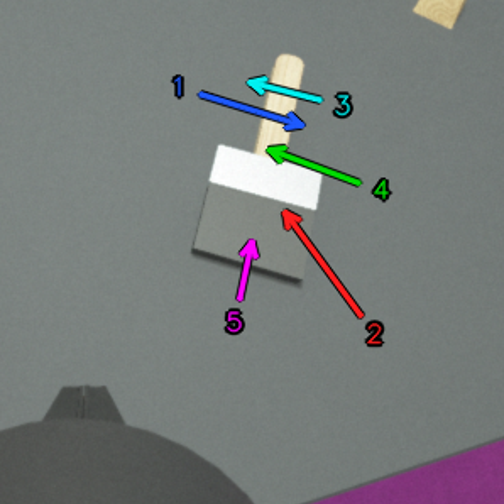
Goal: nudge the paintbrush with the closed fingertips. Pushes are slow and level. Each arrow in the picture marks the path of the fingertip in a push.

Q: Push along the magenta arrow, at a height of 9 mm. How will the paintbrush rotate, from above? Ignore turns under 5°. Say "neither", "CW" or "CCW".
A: neither
